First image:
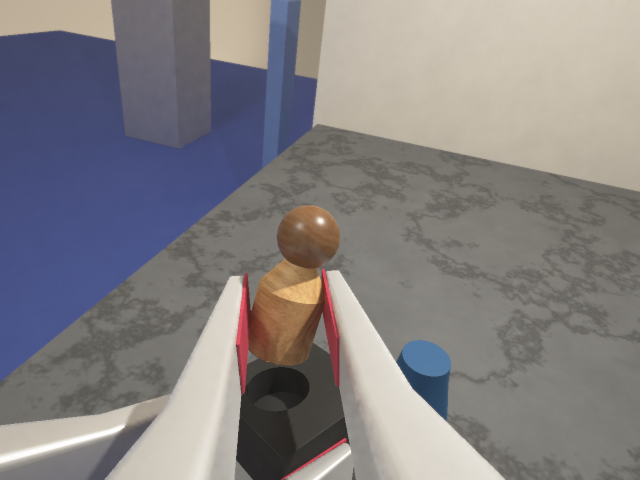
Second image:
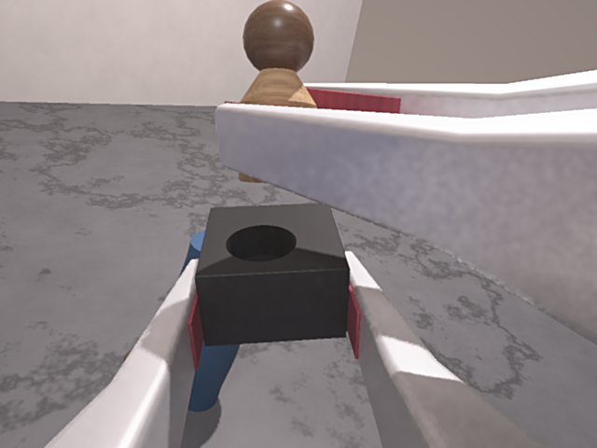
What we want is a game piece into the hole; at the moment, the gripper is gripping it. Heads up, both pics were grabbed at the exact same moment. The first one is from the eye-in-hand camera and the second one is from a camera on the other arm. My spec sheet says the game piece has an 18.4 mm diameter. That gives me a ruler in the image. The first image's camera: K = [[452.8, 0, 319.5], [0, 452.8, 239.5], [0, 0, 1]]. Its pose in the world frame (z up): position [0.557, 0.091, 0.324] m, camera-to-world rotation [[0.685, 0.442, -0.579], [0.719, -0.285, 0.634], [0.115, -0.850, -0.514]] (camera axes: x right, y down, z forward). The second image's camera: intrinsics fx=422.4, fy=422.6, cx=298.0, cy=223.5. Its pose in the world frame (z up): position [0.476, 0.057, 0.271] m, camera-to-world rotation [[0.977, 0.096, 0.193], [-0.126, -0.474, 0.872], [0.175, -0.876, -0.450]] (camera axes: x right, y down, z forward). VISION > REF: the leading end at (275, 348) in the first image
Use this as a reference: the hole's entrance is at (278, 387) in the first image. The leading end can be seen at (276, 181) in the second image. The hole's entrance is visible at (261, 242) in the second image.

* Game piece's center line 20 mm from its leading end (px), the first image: (295, 281)
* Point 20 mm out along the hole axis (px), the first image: (274, 332)
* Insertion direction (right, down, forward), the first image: [0.01, 0.92, 0.40]
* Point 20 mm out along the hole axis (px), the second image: (257, 172)
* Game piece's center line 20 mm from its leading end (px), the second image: (277, 96)
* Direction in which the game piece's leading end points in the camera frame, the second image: [-0.02, 0.99, 0.15]
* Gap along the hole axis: 18.6 mm
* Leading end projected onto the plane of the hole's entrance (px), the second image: (278, 246)
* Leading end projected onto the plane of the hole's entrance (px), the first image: (279, 400)

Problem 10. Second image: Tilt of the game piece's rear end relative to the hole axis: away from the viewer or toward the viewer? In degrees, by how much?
20° away

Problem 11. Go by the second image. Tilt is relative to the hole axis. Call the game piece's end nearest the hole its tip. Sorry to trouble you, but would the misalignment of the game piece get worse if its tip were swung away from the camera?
No

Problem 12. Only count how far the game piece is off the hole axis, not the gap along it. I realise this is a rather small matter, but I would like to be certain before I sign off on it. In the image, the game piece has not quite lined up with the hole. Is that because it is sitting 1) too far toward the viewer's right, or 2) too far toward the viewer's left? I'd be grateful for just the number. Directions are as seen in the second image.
1

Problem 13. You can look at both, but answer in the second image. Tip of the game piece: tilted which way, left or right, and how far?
3° to the left

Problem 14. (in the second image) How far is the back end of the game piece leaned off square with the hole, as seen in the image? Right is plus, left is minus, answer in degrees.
3°

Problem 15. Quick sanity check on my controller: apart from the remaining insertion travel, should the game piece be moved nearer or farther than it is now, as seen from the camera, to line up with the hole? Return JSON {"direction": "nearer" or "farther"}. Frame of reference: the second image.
{"direction": "farther"}

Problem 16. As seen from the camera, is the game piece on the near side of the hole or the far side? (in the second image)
near
